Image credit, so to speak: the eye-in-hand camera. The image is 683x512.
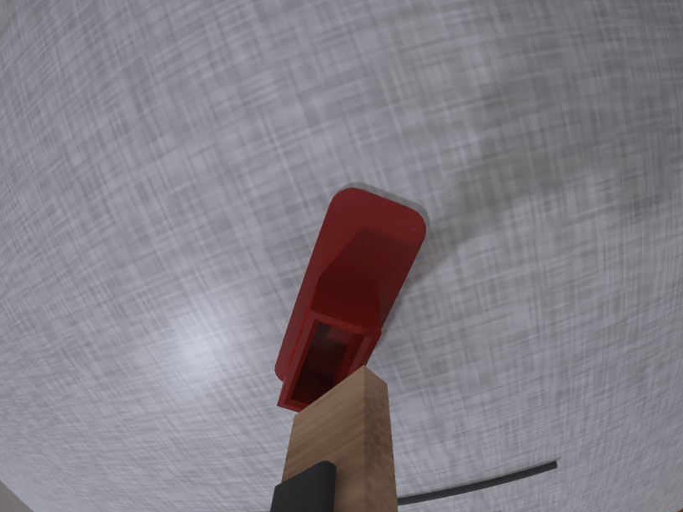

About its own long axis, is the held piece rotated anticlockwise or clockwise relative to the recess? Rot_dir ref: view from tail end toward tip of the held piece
Clockwise

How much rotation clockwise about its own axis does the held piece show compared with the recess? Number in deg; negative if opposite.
+25.4

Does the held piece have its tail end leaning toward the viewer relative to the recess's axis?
Yes

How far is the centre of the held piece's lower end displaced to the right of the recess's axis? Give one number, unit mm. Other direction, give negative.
+6

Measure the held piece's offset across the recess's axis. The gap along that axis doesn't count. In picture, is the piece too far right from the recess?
Yes

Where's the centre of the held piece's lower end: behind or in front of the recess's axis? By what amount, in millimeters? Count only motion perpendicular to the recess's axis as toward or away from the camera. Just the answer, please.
1 mm behind

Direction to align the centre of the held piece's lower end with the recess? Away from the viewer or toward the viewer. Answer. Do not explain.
Toward

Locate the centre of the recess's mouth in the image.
(324, 373)

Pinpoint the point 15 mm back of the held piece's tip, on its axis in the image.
(336, 431)

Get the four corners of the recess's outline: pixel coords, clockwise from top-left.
(318, 324), (365, 339), (329, 413), (289, 402)

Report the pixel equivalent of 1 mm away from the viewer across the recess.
2.0

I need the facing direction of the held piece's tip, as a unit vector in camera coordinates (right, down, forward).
[0.00, -0.38, 0.92]

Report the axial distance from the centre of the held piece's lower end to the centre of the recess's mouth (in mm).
12

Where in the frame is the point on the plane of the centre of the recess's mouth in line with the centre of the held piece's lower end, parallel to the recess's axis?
(340, 378)
